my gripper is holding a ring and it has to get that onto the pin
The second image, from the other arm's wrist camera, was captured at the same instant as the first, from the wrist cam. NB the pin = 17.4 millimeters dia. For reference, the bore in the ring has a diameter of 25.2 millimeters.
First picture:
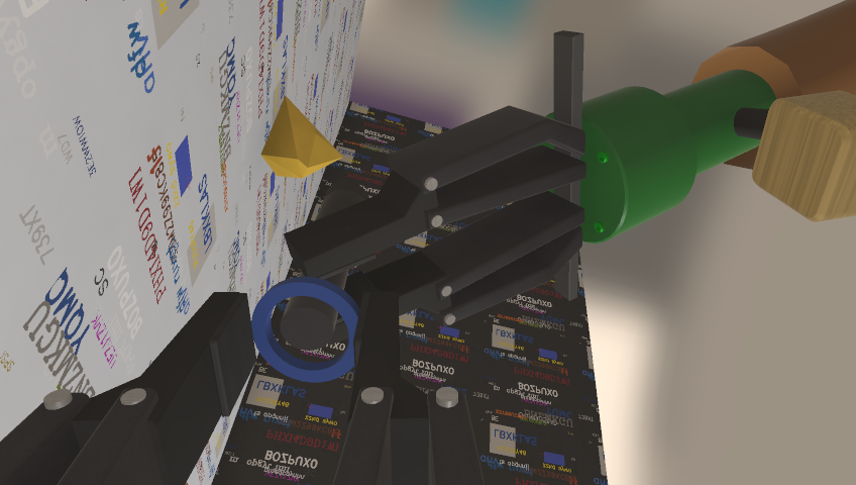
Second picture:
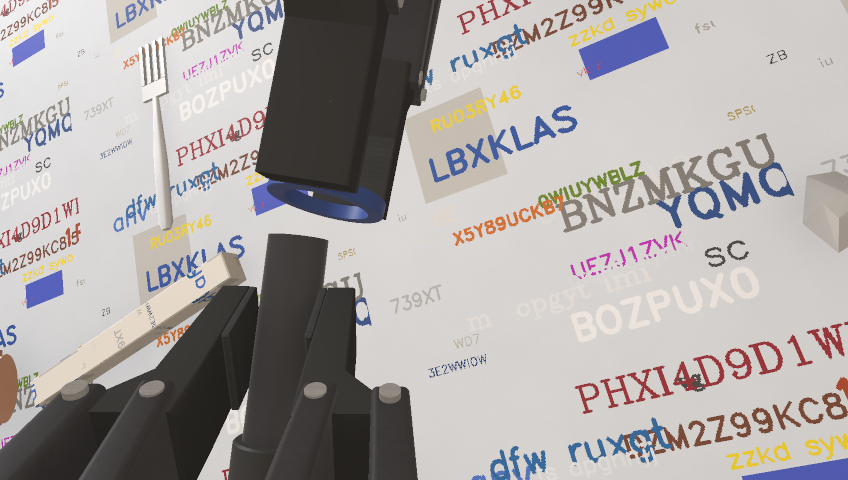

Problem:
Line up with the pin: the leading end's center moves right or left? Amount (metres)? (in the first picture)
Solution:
left, 0.0011 m

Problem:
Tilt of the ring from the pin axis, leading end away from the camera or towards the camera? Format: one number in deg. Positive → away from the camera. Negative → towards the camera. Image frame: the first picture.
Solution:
4

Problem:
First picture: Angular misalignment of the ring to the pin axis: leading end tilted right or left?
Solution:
right

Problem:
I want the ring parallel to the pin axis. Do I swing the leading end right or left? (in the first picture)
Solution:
left

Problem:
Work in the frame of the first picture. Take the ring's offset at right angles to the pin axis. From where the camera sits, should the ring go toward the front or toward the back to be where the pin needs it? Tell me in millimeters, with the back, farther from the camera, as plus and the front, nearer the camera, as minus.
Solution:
+9.0 mm

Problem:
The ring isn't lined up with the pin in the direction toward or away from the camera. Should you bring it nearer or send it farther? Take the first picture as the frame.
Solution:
Farther
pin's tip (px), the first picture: (306, 329)
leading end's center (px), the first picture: (311, 327)
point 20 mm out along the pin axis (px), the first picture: (293, 371)
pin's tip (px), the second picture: (298, 237)
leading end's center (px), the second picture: (325, 205)
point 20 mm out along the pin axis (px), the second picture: (306, 171)
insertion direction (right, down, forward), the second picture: [-0.09, 0.99, -0.12]
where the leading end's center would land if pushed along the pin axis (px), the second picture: (321, 238)
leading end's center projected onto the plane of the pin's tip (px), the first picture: (316, 308)

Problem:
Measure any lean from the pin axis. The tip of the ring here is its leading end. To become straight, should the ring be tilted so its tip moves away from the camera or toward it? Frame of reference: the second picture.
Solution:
It should be tilted so its tip moves away from the camera.

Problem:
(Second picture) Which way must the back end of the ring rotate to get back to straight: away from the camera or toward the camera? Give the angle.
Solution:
Toward the camera, 4°
